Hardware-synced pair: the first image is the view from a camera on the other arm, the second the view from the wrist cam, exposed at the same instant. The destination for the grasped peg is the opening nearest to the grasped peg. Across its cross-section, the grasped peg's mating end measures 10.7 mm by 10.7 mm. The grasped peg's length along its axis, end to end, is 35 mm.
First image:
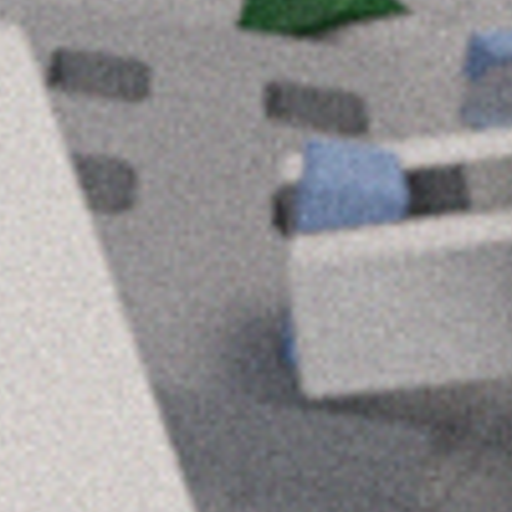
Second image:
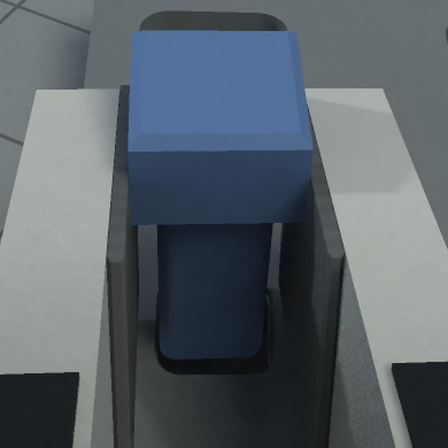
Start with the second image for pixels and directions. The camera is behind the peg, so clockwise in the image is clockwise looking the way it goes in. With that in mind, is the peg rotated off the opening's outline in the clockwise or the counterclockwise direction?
It's rotated off in the counterclockwise direction.
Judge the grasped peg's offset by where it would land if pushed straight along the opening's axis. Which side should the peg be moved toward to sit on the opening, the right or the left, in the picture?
right
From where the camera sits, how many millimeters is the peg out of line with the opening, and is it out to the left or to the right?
1 mm, to the left
